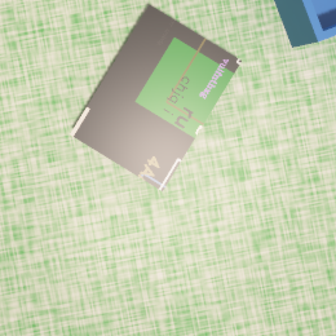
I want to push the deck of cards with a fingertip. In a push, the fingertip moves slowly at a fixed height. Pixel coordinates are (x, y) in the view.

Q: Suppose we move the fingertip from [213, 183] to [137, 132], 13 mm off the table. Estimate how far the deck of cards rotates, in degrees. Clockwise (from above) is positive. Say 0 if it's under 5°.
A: 32
